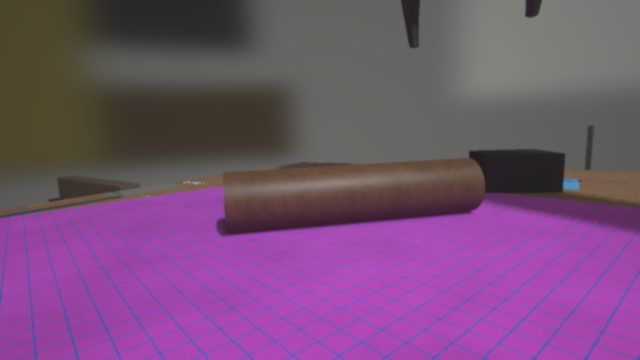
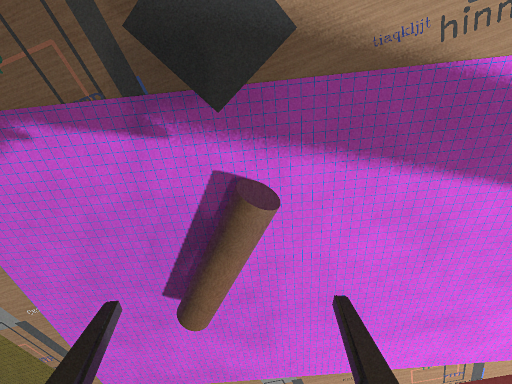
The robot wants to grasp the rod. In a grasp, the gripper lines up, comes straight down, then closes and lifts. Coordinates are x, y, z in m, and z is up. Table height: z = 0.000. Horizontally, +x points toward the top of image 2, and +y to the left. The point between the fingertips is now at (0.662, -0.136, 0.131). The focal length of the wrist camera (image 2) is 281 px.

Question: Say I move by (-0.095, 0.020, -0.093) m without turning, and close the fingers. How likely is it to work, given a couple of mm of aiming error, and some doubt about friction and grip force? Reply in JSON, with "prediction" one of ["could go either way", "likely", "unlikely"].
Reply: {"prediction": "unlikely"}
